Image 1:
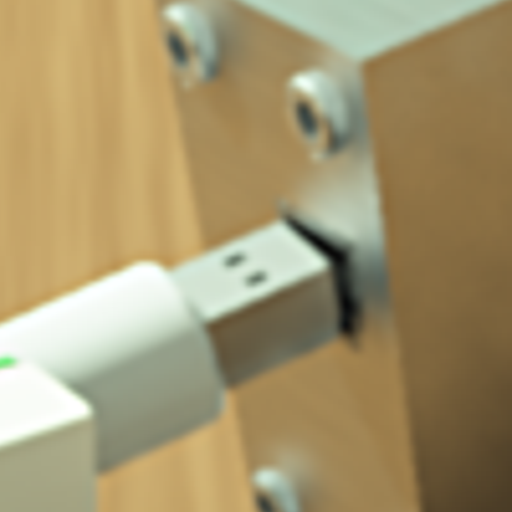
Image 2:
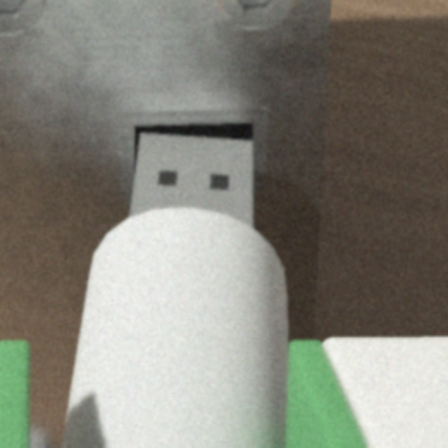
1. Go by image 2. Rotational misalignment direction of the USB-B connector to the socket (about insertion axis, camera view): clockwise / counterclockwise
clockwise
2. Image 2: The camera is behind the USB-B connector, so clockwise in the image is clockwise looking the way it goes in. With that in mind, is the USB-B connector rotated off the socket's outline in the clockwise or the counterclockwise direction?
It's rotated off in the clockwise direction.
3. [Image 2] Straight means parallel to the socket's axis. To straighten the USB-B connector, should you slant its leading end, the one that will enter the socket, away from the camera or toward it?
away
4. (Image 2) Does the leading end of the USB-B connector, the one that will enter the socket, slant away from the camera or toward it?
toward
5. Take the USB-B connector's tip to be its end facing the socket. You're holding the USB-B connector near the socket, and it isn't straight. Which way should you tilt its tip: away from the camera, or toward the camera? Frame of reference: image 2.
away
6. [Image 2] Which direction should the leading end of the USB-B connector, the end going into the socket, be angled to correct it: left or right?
left
